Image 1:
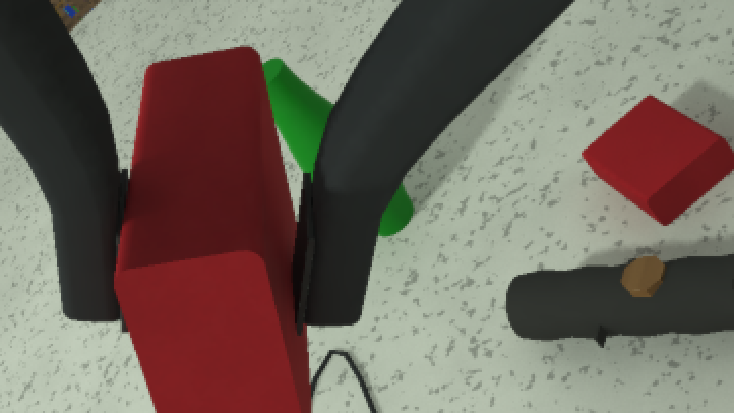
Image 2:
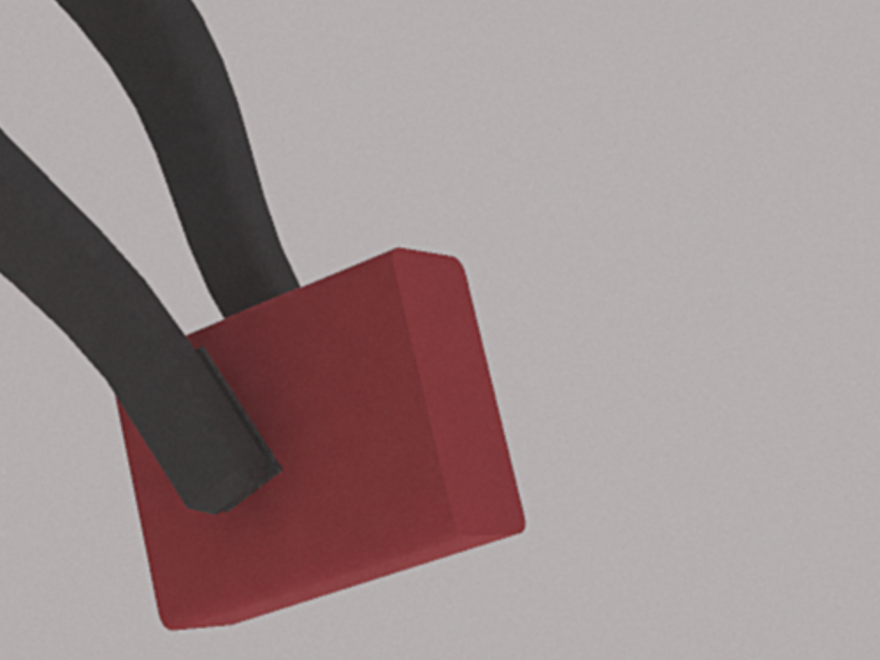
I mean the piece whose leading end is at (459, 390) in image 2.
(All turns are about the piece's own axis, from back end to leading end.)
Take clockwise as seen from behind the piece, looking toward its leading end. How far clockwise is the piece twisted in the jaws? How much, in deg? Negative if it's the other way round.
-14.0
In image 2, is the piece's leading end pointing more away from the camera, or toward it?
Toward
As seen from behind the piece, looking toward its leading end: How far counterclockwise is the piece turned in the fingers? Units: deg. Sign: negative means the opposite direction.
14.0
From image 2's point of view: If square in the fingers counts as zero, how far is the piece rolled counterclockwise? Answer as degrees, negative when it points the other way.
-14.0
